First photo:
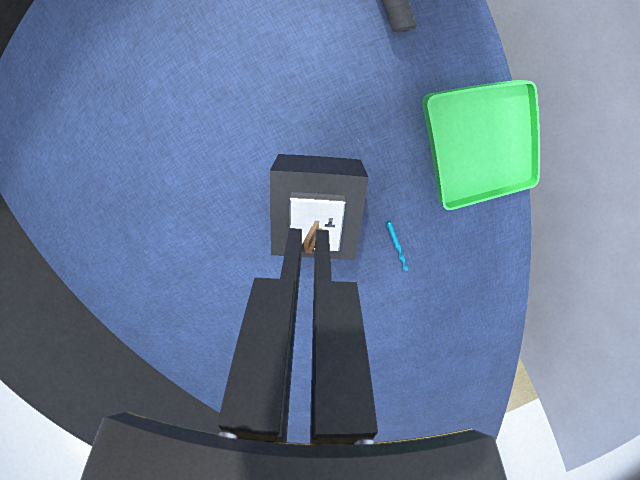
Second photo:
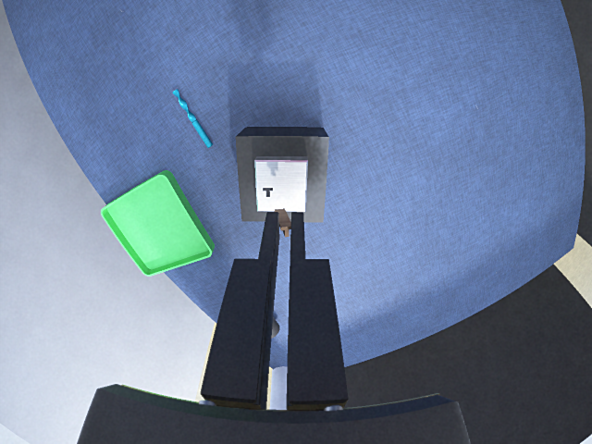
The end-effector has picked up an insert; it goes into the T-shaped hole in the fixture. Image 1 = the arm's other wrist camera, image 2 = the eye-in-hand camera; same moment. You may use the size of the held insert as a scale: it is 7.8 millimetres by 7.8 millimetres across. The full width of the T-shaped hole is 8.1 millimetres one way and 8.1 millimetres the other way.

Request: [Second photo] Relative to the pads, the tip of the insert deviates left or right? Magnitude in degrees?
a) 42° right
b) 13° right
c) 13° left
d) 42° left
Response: c
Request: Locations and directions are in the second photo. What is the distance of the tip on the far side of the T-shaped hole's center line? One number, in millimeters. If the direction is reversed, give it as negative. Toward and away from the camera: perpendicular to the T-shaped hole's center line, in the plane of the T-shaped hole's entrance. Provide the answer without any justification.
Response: 6
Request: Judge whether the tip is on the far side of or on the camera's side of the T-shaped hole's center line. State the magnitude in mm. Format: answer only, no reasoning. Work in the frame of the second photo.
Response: far side, 6 mm
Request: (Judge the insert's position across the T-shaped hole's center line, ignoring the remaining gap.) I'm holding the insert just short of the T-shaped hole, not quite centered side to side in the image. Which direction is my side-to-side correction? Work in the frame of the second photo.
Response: Leftward.
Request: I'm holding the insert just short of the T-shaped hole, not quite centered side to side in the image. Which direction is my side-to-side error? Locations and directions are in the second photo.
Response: Rightward.
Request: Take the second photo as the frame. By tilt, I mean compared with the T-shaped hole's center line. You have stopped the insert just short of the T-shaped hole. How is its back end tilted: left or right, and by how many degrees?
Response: Right, 13°
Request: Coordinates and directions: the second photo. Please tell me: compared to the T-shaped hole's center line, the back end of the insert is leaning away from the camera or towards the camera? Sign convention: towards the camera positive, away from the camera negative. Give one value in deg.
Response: 3
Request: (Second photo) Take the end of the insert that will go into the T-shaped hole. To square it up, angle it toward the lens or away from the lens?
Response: Toward the lens
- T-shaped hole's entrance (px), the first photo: [330, 222]
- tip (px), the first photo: [317, 225]
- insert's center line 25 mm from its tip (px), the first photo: [307, 245]
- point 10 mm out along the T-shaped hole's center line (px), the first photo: [330, 229]
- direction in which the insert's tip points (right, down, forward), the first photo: [0.23, -0.53, 0.82]
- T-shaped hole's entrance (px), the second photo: [267, 192]
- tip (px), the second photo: [279, 213]
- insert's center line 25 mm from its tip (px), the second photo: [286, 230]
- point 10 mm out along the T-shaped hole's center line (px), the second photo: [266, 197]
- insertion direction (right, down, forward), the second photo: [0.00, -0.50, 0.87]
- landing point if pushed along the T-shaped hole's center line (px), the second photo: [281, 201]
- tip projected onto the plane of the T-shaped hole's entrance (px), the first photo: [317, 212]
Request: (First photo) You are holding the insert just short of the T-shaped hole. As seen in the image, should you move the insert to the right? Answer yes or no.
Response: Yes
